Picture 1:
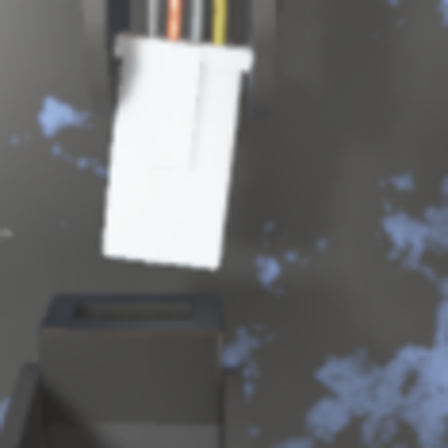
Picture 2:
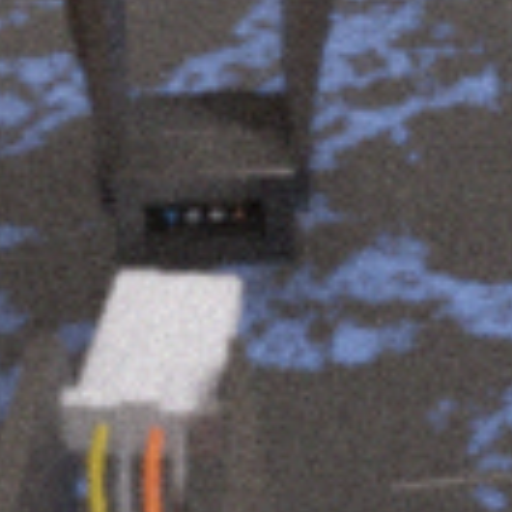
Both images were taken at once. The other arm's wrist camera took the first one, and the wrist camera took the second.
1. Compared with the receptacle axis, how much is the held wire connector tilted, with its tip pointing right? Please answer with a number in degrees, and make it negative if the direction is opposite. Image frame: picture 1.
-6
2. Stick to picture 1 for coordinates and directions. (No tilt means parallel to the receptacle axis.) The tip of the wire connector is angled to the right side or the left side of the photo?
It is angled to the left side.
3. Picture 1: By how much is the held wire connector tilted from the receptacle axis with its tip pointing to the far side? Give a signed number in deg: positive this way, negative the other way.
+1
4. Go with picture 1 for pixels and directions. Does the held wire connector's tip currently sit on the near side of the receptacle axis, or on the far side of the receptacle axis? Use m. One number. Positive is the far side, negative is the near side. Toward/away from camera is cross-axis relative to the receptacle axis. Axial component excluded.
+0.0062
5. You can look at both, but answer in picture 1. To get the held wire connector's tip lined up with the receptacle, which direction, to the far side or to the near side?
near side
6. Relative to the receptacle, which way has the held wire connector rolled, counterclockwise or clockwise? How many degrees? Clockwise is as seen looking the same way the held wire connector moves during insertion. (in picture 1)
clockwise, 2°
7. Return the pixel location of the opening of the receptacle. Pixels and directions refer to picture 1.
x=133, y=311
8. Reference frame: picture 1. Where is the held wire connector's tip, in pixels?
x=162, y=255
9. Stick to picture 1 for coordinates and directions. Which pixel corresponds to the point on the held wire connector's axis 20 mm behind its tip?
x=180, y=82
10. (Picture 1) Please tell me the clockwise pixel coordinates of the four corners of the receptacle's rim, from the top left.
x=76, y=302, x=193, y=303, x=192, y=320, x=70, y=319
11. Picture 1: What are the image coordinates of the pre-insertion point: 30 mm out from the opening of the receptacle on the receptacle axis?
x=128, y=34
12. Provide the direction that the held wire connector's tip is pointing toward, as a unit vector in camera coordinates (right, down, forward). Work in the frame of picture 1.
[-0.11, 0.97, 0.21]
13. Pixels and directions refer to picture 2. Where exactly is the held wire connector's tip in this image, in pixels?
x=179, y=293
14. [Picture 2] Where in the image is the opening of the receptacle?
x=204, y=221
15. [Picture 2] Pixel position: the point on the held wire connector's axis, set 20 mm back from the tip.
x=150, y=403
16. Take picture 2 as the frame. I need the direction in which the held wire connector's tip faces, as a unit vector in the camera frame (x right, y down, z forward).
[0.09, -0.36, 0.93]
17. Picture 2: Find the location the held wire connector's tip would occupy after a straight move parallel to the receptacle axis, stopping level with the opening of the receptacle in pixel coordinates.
x=180, y=272
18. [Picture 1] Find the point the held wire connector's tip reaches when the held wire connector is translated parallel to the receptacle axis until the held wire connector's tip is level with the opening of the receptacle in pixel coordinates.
x=162, y=291
